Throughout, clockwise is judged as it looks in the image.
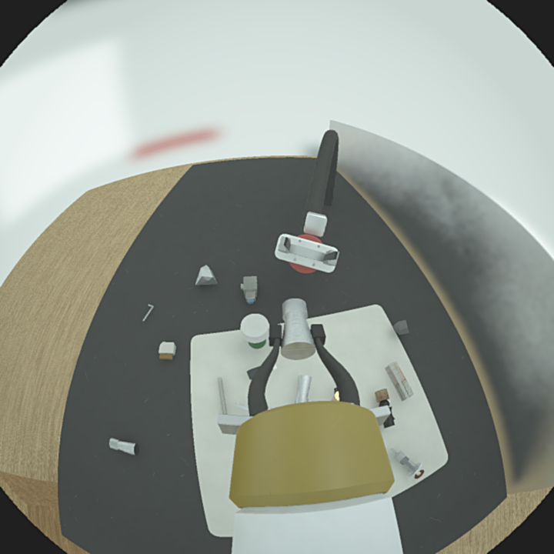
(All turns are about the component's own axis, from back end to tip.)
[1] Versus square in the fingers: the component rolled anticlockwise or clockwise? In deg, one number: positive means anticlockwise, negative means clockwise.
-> +5
